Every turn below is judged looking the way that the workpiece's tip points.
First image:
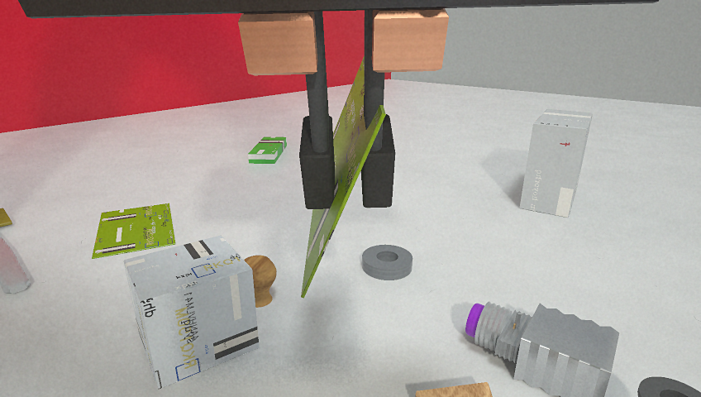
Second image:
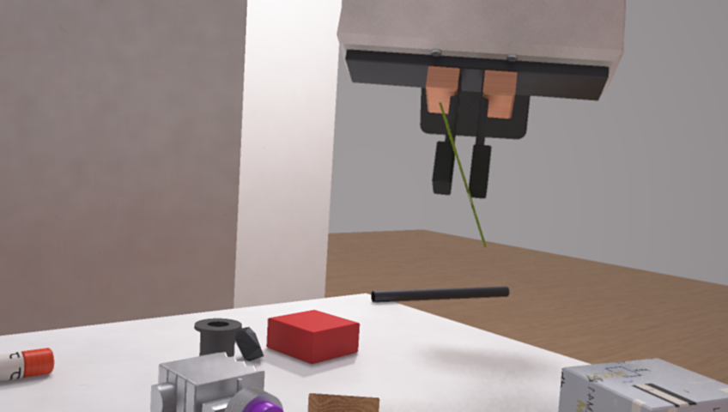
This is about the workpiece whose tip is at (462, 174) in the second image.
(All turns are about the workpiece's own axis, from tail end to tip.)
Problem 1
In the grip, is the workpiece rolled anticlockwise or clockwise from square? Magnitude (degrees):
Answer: 23 deg clockwise
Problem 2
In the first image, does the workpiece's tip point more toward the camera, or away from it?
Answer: Away
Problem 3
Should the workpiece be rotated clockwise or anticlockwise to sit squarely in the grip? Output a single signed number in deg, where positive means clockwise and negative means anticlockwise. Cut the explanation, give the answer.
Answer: -23
